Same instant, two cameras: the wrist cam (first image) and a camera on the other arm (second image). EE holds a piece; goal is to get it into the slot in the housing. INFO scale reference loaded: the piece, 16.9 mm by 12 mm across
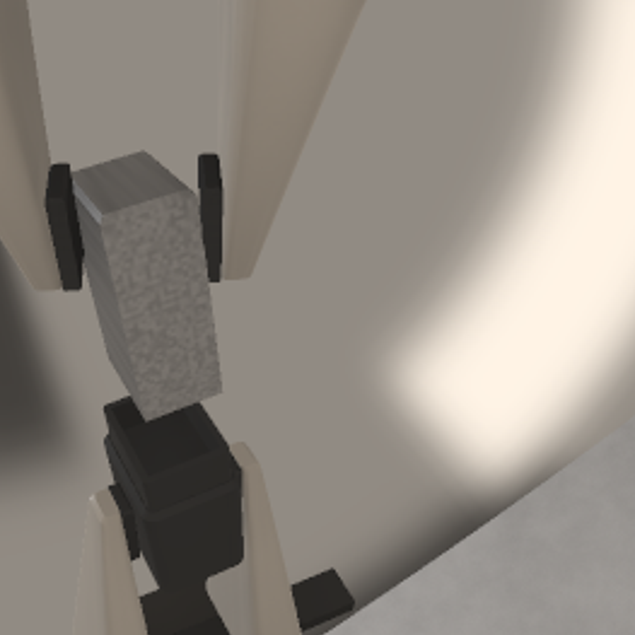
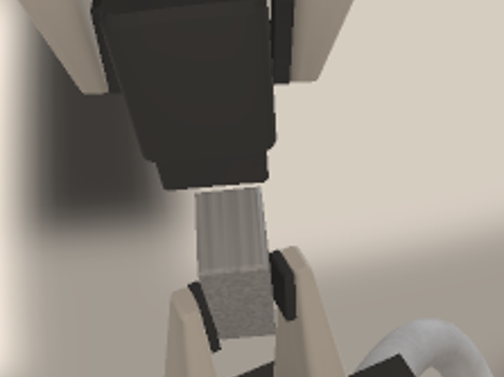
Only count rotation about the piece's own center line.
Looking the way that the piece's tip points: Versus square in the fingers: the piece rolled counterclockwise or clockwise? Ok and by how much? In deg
21° counterclockwise

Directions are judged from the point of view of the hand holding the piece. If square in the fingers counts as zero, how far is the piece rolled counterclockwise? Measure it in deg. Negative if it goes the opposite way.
+21

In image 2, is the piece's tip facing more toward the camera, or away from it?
toward

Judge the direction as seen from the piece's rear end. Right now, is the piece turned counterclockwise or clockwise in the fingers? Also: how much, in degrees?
21° counterclockwise
